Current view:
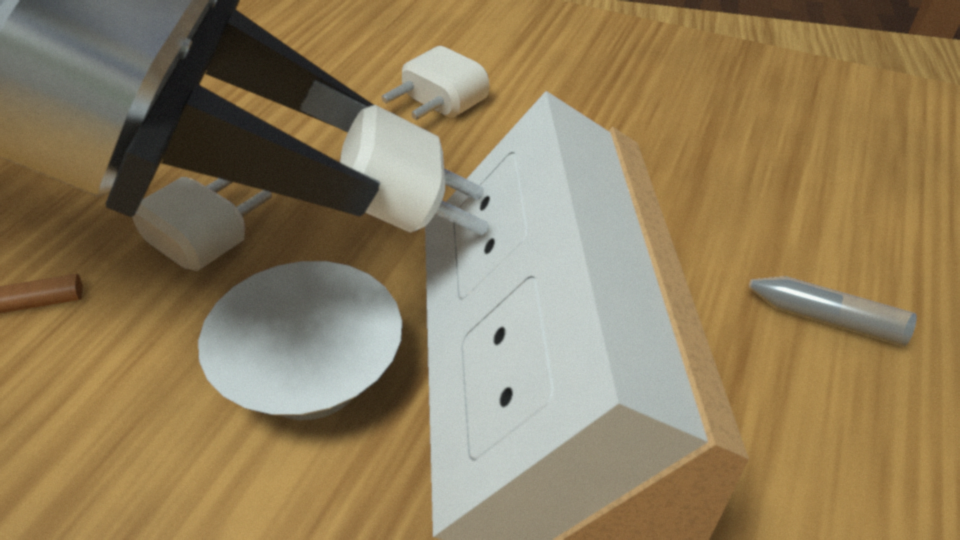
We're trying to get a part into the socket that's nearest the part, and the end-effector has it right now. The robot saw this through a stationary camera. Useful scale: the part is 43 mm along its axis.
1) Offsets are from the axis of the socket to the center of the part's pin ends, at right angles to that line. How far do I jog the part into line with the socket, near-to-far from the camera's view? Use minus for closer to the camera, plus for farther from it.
-4 mm

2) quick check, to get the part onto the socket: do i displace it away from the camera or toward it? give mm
toward the camera, 4 mm

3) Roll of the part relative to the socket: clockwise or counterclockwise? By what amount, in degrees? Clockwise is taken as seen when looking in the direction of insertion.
counterclockwise, 6 deg

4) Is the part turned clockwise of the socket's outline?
No.

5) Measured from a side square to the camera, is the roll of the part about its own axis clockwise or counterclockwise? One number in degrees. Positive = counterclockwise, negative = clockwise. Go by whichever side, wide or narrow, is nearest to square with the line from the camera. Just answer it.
-28

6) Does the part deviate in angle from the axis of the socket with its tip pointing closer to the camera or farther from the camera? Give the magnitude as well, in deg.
closer, 6 deg

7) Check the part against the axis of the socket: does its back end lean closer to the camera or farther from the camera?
farther

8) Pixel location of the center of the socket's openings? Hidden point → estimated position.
(487, 224)

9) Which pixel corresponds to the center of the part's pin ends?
(483, 211)

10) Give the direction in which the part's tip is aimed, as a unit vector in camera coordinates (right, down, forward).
[0.85, 0.38, 0.37]

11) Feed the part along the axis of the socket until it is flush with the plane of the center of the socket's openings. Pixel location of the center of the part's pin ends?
(485, 212)

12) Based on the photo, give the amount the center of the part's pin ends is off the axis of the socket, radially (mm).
5 mm
